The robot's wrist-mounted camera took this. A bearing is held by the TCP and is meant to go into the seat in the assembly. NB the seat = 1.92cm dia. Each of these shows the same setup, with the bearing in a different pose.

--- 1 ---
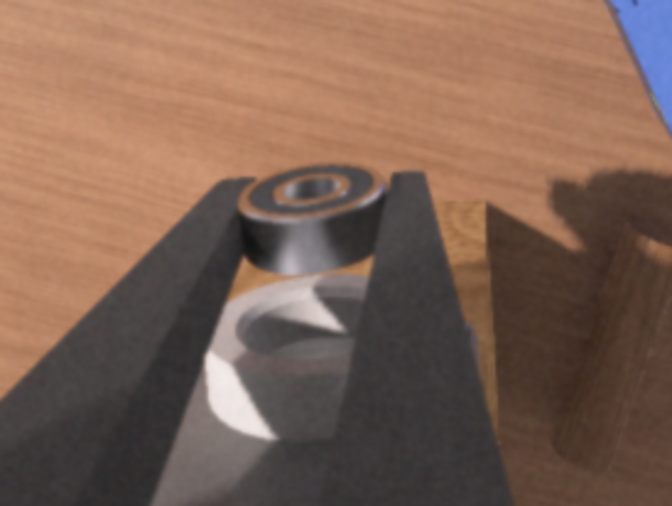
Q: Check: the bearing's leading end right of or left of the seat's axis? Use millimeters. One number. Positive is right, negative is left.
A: +0.8
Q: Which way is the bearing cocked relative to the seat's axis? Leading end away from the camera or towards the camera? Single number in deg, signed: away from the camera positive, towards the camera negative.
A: +3
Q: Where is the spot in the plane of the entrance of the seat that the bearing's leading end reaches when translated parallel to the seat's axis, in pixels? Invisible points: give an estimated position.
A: (324, 326)
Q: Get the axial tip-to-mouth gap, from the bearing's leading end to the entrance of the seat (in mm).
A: 11.4 mm

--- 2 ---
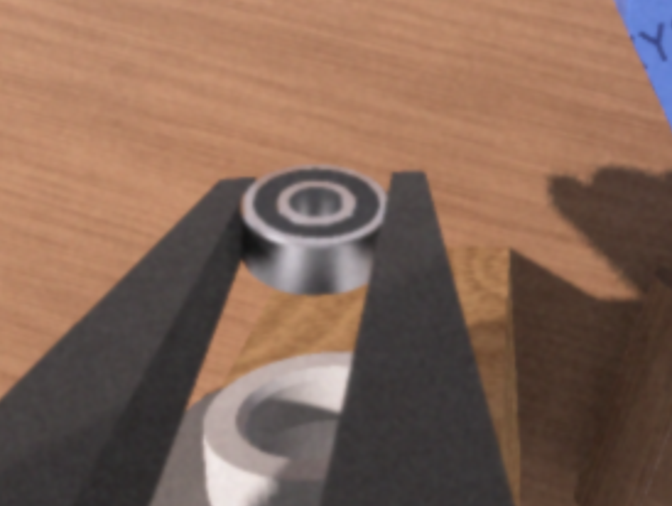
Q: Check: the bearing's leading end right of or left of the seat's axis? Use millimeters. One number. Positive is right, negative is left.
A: +0.7
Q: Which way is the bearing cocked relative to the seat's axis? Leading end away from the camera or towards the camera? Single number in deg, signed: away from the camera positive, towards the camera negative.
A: +13
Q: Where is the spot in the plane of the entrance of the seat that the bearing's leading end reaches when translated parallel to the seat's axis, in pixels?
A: (324, 389)
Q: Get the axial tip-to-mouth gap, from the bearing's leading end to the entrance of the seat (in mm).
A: 18.9 mm

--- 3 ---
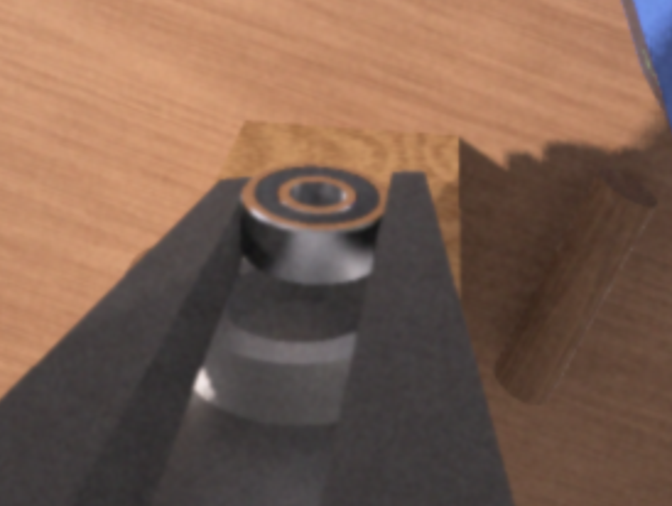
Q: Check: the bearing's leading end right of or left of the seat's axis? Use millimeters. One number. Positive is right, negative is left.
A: +1.3
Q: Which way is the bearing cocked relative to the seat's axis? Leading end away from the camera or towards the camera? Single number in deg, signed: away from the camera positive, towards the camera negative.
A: 0
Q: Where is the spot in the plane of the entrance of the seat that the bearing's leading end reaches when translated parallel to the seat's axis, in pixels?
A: (312, 278)
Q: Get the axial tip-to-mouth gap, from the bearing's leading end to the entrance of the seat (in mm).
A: 4.9 mm

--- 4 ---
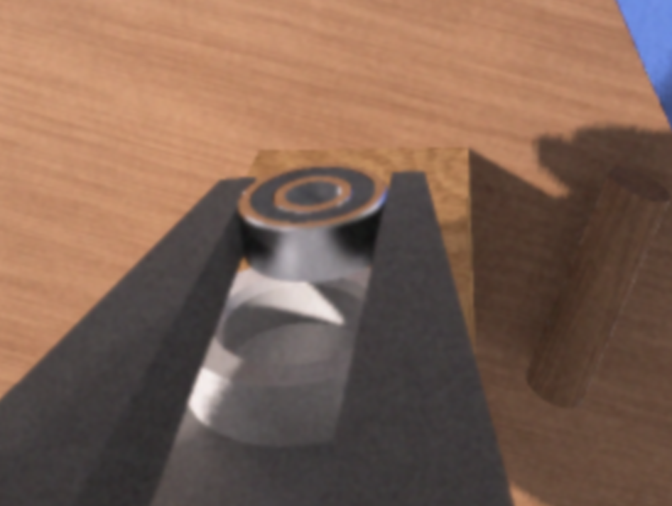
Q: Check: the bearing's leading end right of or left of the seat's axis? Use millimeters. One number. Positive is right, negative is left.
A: +3.4
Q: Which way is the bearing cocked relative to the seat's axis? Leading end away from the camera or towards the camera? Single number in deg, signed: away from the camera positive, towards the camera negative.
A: 0
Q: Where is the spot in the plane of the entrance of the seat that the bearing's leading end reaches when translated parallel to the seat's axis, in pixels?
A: (322, 313)
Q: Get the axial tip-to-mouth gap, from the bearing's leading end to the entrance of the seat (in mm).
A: 9.8 mm

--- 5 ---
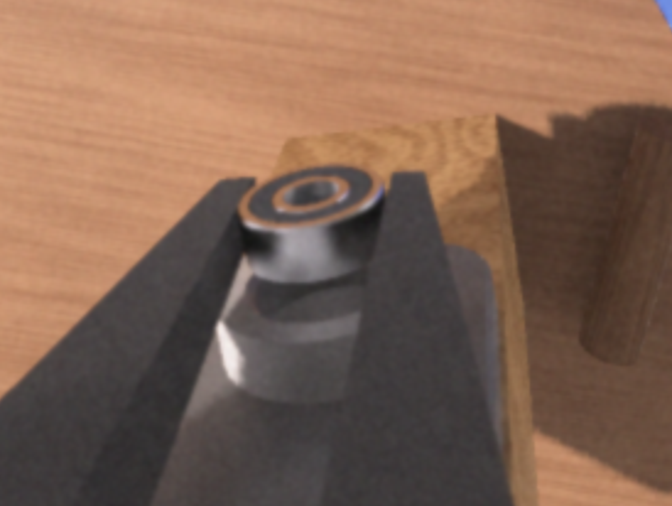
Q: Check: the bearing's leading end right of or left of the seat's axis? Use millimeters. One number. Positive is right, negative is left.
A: -0.1
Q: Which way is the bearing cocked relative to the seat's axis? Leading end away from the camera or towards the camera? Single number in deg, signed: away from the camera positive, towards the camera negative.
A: 0
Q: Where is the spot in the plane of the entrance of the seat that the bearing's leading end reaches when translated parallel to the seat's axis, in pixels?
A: (325, 275)
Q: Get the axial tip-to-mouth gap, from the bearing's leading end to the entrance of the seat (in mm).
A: 4.5 mm
